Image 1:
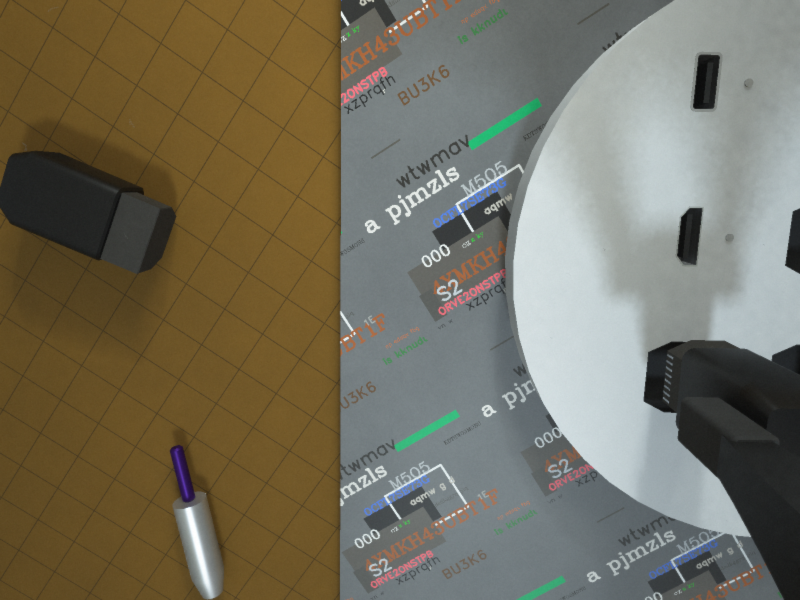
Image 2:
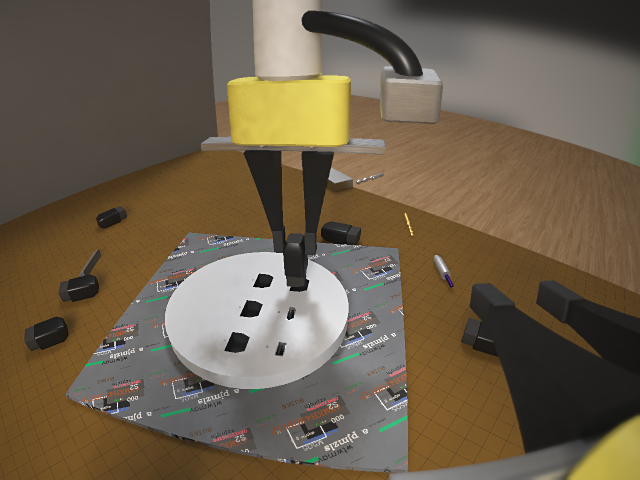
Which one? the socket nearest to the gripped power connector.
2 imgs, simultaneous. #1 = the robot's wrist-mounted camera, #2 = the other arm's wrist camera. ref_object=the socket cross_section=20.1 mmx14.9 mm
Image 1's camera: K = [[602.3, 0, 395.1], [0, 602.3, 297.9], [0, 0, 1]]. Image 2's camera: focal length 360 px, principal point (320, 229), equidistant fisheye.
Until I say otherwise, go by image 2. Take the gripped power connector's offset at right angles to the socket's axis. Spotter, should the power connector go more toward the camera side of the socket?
No
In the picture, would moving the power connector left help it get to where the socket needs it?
No
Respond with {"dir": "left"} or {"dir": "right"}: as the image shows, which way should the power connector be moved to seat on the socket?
{"dir": "right"}
